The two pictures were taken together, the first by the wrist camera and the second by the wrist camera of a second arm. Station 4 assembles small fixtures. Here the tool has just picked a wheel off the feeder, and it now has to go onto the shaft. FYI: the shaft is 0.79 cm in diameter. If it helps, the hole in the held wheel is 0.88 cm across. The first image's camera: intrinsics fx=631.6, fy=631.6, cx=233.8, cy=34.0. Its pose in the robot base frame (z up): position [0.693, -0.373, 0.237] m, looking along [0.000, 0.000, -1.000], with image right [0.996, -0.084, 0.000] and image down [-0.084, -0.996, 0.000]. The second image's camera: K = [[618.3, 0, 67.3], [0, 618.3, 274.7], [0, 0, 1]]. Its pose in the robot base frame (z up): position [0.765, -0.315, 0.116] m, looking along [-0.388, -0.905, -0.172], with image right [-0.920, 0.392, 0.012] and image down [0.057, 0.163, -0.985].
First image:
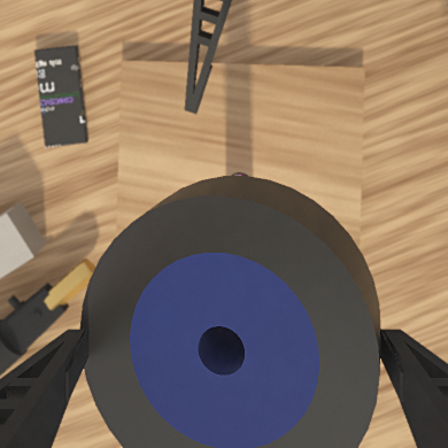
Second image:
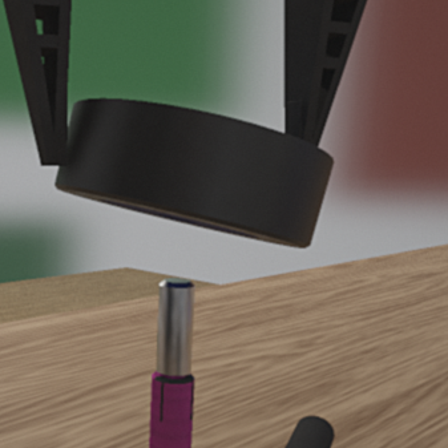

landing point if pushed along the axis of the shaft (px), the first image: [242, 283]
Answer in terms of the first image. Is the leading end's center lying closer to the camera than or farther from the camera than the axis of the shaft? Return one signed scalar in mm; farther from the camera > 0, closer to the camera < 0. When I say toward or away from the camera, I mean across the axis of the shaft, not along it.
1.3
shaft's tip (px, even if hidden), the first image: [242, 277]
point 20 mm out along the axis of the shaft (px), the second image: [181, 188]
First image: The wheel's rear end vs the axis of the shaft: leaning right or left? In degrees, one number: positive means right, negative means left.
-14
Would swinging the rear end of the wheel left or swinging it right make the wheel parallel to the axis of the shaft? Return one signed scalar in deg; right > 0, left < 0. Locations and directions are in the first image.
14
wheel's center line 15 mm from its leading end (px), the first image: [225, 342]
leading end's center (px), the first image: [243, 309]
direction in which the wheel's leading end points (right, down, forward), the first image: [0.24, 0.00, 0.97]
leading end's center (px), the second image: [177, 218]
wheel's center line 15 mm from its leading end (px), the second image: [194, 151]
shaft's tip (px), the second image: [177, 280]
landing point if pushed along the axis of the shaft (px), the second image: [174, 279]
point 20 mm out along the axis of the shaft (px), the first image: [244, 316]
